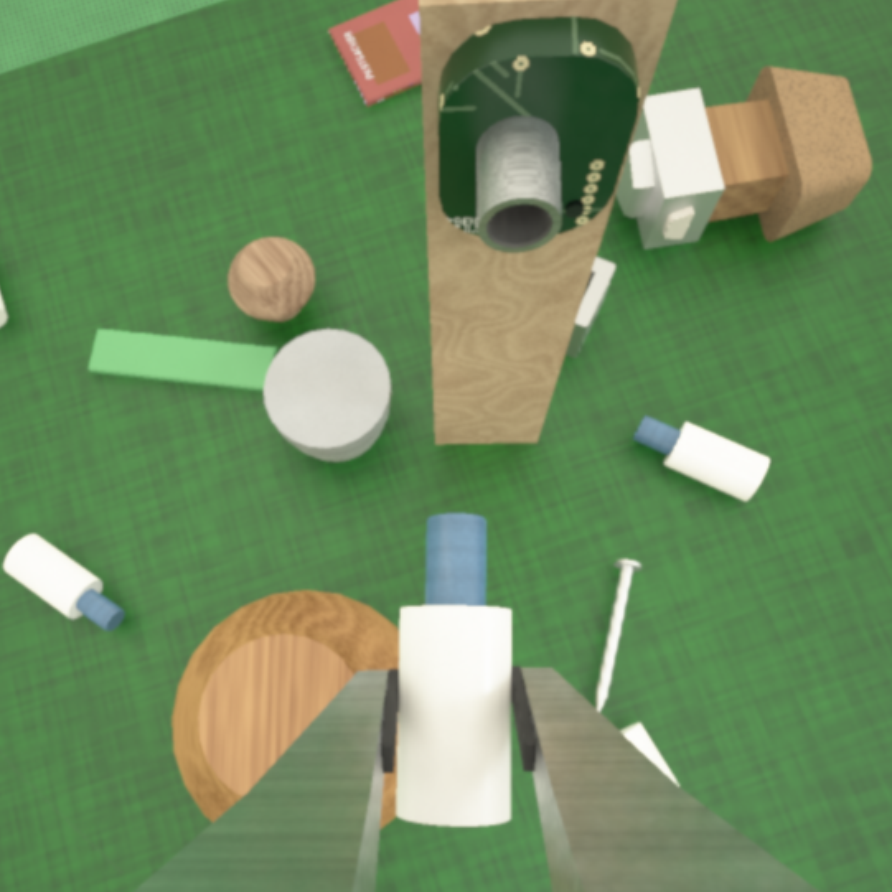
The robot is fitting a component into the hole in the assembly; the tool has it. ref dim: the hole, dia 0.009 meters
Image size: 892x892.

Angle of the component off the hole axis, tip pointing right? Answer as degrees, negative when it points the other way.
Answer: +1
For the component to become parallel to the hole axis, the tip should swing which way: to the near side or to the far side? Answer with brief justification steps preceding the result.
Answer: If it were straight, the component would be seen about 74° from end-on
It's seen about 79° from end-on
Its rear end leans 79 - 74 = 5° to the far side, so its tip points to the near side
Final answer: Far side
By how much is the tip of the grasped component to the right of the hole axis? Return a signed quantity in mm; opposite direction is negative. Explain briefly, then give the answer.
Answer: Tip at x=456, y=519, hole at x=519, y=226
Gap along the axis ≈ 45.3 mm
Pushed straight in, it lands at x=453, y=226
Its miss has a component of 65.6 px left
Scale that way ≈ 6.76 px/mm
Offset = 65.6 / 6.76 = 9.7 mm
Final answer: -9.7
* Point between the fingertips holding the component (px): x=454, y=680
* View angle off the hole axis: 53°
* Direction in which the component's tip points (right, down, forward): [0.02, -0.99, 0.10]
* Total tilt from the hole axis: 5°
